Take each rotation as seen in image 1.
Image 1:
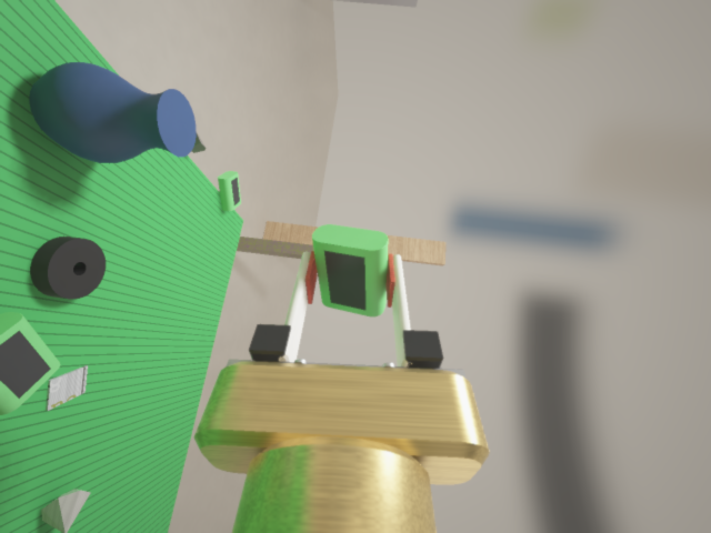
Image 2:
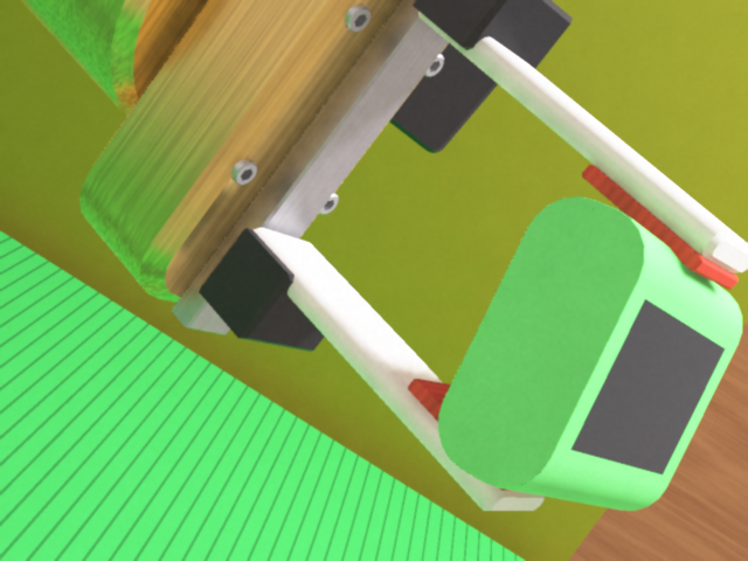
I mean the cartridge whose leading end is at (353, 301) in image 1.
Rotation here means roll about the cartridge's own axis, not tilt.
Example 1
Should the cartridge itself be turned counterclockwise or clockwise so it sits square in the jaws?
counterclockwise
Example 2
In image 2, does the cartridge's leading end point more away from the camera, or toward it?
toward
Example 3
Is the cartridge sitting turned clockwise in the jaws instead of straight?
yes
